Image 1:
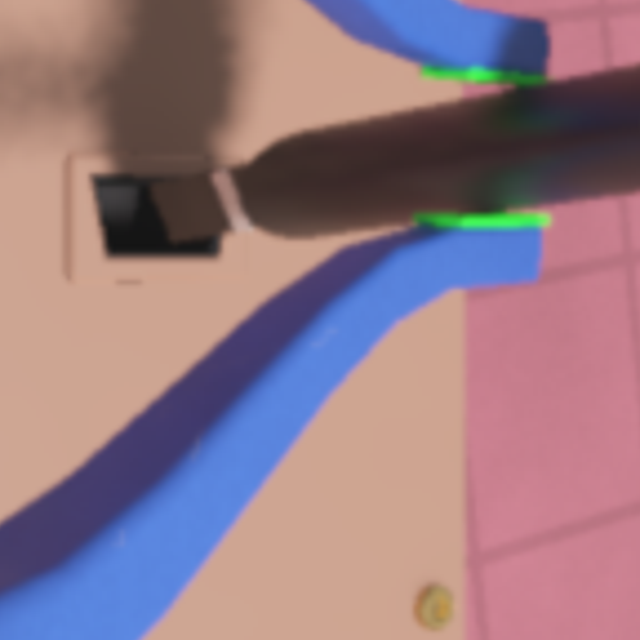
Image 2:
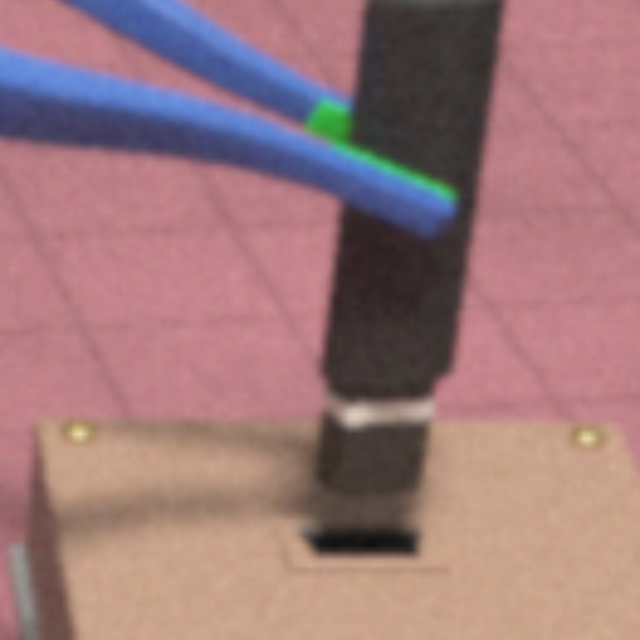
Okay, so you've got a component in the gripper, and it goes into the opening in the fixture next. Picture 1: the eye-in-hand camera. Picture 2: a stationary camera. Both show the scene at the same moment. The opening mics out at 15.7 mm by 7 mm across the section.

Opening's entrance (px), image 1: x=163, y=217
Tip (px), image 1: x=211, y=200
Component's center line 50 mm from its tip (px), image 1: x=584, y=137
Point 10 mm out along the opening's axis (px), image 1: x=224, y=216
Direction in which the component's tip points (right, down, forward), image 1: [-0.65, 0.11, 0.75]
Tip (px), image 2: x=371, y=486
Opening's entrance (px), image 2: x=362, y=541
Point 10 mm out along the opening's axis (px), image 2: x=372, y=473
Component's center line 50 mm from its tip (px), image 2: x=421, y=111
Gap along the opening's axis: 7.3 mm
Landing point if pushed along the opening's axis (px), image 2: x=364, y=535
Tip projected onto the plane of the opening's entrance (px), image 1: x=168, y=201
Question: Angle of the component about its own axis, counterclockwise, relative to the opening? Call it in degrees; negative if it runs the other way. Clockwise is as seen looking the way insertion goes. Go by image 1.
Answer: 12
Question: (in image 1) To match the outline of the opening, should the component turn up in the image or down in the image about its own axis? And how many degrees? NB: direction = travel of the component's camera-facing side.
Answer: Up, 12°
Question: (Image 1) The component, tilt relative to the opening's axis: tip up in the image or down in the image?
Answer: Down
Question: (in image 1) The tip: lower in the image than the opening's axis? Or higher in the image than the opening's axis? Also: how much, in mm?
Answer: Higher, 1.6 mm
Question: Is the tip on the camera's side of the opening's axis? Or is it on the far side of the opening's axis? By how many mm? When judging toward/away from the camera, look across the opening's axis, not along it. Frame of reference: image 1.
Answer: Far side, 0.6 mm
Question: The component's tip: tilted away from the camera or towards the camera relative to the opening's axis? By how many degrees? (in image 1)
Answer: 0°
